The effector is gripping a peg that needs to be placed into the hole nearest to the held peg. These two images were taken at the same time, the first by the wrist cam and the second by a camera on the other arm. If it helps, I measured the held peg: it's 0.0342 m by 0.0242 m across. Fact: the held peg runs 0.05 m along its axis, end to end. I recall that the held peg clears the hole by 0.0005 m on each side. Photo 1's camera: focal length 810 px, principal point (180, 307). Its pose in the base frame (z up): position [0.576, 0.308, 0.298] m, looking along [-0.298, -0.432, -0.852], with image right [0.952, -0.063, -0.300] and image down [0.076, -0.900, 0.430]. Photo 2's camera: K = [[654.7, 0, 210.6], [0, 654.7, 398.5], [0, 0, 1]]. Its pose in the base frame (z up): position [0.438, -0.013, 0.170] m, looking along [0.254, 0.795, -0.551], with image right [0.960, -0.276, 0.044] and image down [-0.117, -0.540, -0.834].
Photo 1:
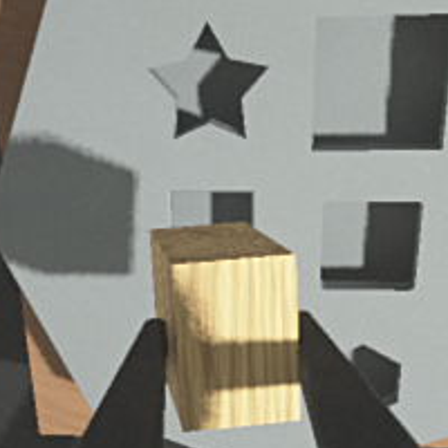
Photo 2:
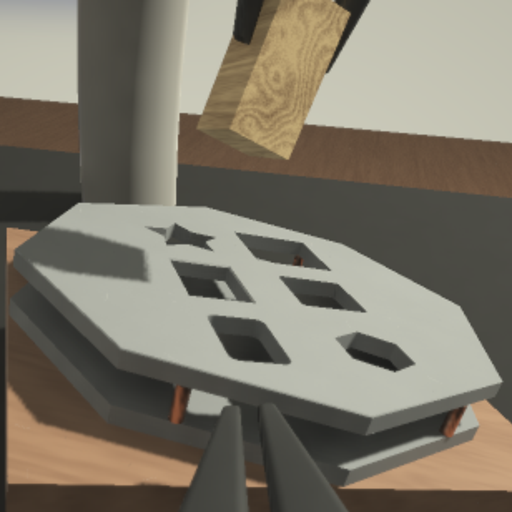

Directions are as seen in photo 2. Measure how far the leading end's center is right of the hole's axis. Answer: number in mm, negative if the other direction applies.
-1.3
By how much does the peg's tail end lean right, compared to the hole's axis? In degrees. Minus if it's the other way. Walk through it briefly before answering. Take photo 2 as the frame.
Leading end at (240, 143)
30 mm back along its center line: (274, 59)
If it were straight, that would be at (262, 52)
The difference has a component of 13.5 px right
At about 2.91 px/mm, that's 13.5 / 2.91 = 4.6 mm
Its tail end leans asin(4.6 / 30) = 9° that way, so its leading end points left
So: 9
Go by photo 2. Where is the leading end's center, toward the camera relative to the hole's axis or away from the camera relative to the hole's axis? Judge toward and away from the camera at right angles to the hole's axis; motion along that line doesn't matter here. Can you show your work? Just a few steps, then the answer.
Photo 2: leading end at (240, 143), hole at (210, 279)
Photo 1: leading end at (201, 291), hole at (211, 245)
Let g be the gap along the axis, d the offset away from photo 2's camera, and s the offset to the right in photo 2
s ≈ -1.3 mm
In photo 2 it looks 49.4 mm out along the axis: 0.94 g + 0.34 d = 49.4
In photo 1 it looks 12.0 mm out along the axis: 0.38 g - 0.92 d + 0.12 s = 12.0
Solving: g = 49.9 mm, d = 7.4 mm
So: away
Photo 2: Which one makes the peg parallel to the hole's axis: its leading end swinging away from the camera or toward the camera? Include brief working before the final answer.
If it were straight, the peg would be seen about 82° from end-on
It's seen about 98° from end-on
Its tail end leans 98 - 82 = 16° away from the camera, so its leading end points toward the camera
So: away
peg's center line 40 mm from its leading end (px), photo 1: (229, 332)
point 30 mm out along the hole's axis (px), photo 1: (203, 285)
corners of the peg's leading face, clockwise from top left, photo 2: (196, 128), (229, 128), (288, 159), (249, 156)
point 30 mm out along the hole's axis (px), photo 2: (229, 203)
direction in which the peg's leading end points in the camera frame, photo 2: [-0.39, 0.89, 0.22]
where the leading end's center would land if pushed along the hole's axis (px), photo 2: (209, 272)
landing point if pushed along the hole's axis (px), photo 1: (215, 223)
